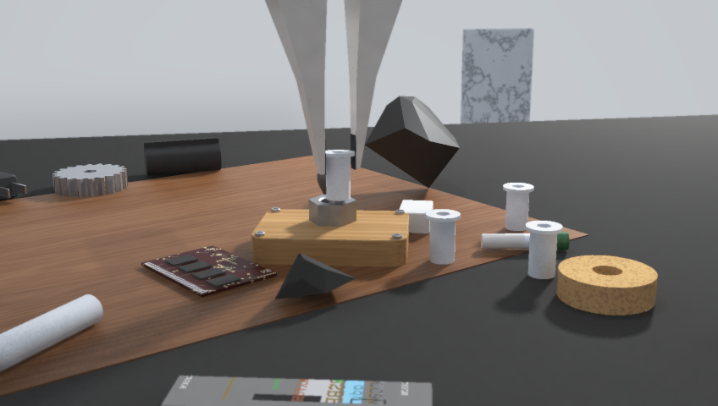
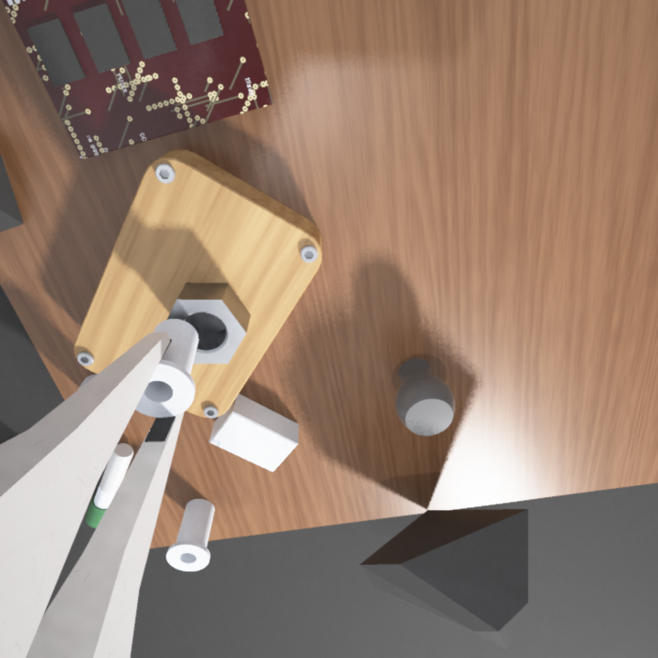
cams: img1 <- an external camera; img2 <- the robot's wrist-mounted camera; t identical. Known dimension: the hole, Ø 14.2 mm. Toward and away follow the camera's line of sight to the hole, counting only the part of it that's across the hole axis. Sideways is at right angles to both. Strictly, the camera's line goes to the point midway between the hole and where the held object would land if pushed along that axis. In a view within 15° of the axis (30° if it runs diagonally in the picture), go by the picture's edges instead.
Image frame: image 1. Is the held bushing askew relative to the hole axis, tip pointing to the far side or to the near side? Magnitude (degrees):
Near side, 4°
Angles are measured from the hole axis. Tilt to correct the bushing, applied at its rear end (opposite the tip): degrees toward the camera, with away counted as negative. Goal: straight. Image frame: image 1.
4°
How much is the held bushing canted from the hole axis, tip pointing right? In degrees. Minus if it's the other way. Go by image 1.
0
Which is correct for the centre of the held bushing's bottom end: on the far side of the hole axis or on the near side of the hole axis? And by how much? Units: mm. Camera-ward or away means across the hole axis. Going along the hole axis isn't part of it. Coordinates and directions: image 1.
Near side, 7 mm
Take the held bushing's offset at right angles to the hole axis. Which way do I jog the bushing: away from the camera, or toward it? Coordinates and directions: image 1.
away
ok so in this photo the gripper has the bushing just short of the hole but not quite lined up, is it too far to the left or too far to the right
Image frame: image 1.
too far to the right
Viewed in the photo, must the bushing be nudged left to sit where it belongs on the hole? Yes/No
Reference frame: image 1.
Yes
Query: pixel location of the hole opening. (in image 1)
(332, 199)
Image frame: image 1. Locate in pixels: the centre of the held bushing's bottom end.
(338, 198)
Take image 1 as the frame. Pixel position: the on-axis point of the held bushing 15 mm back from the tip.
(338, 172)
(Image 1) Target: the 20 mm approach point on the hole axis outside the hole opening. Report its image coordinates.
(331, 165)
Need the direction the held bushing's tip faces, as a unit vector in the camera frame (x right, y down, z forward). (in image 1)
[0.00, 0.98, 0.19]
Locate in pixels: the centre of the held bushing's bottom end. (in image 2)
(176, 337)
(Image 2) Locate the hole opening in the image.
(203, 332)
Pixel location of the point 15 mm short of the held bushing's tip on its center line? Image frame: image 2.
(167, 365)
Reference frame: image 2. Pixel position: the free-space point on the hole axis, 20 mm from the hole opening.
(189, 368)
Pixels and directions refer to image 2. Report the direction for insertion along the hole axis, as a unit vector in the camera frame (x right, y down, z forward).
[-0.03, -0.50, 0.87]
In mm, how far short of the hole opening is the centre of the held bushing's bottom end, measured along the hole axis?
3 mm
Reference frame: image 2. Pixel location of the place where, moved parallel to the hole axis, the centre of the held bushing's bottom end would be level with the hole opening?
(178, 333)
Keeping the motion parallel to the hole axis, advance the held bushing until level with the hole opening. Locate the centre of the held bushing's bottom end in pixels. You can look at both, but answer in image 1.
(338, 202)
